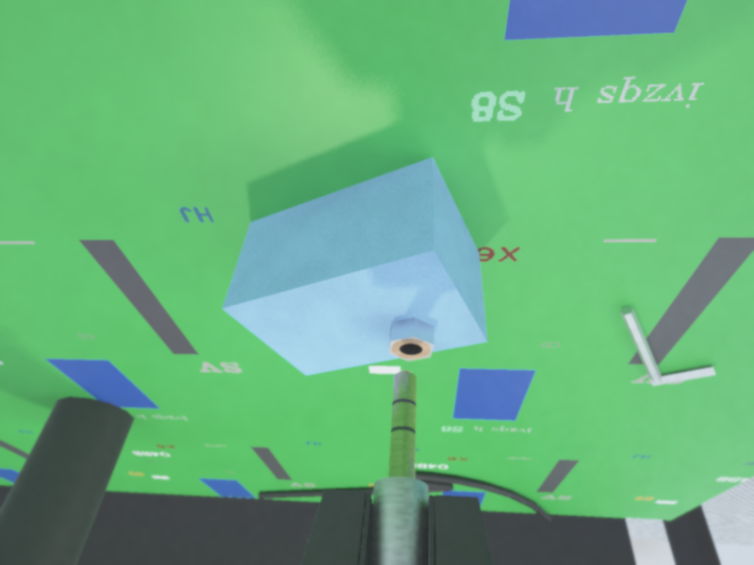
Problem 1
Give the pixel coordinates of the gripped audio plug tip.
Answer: (405, 374)

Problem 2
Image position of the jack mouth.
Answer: (410, 349)

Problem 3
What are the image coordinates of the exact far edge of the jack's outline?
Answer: (410, 355)

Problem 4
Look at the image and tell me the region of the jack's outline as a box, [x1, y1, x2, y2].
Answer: [399, 343, 422, 355]

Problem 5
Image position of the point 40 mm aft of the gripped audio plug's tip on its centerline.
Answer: (399, 533)

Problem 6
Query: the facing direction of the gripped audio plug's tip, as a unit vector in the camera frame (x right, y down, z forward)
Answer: [0.07, -0.74, 0.67]

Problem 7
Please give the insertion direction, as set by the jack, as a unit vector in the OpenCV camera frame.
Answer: [0.07, -0.78, 0.62]

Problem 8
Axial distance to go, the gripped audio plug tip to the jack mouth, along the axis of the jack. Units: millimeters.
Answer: 8.7 mm

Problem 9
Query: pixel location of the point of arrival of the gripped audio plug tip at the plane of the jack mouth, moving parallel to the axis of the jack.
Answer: (406, 347)

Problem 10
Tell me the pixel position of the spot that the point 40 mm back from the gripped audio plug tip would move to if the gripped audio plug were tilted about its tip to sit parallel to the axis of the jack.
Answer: (400, 536)

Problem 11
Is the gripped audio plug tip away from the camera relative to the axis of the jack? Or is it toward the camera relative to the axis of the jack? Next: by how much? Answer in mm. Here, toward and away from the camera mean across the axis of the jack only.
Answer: toward, 1.0 mm

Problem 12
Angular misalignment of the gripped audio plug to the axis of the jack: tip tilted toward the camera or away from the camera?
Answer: away

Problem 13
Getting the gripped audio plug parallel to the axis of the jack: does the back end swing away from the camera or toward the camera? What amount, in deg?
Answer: away, 4°

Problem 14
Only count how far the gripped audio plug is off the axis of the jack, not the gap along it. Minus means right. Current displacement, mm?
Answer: 1.4 mm

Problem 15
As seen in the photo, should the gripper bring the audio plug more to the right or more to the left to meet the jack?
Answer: It should bring it more to the right.
